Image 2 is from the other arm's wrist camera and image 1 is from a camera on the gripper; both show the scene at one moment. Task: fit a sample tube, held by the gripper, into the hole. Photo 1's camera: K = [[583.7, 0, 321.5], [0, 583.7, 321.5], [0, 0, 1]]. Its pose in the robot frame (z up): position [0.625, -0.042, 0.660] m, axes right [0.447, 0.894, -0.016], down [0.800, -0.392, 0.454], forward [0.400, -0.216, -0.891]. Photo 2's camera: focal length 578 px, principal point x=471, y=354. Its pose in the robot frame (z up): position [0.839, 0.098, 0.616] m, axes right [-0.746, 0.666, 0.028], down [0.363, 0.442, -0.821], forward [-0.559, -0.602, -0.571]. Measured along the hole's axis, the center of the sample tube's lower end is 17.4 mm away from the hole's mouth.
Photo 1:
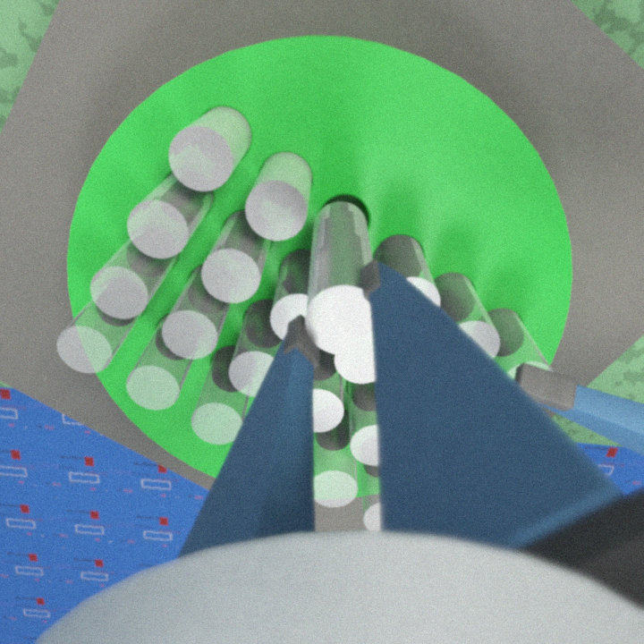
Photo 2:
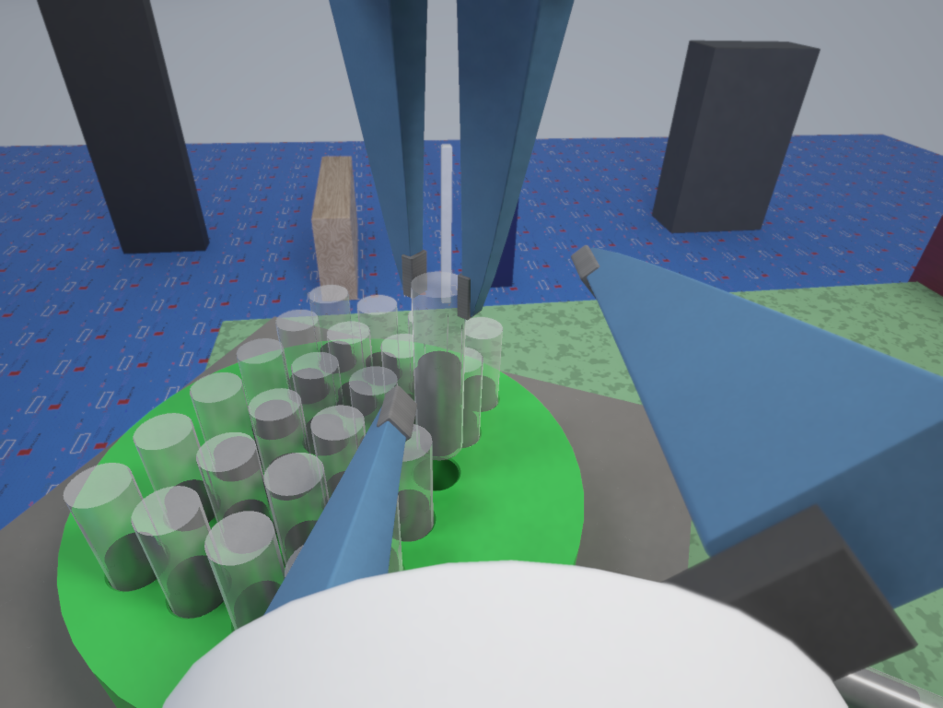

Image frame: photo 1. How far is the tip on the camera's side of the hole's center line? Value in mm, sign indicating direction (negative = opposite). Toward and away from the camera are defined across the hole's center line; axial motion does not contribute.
2.5
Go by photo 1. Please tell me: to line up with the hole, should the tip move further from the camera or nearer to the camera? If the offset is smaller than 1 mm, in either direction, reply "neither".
further
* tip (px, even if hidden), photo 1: x=340, y=226
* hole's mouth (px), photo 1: x=344, y=220
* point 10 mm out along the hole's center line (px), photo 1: x=344, y=226
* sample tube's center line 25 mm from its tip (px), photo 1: x=341, y=245
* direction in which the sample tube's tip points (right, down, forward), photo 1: [0.02, -0.45, 0.89]
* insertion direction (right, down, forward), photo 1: [0.02, -0.45, 0.89]
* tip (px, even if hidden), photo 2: x=439, y=445
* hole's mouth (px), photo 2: x=436, y=472
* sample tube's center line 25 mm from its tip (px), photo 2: x=439, y=408
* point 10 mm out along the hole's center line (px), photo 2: x=436, y=458
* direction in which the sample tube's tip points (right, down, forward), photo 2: [-0.03, 0.82, 0.57]
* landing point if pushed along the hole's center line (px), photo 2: x=439, y=468
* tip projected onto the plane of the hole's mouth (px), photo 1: x=339, y=215
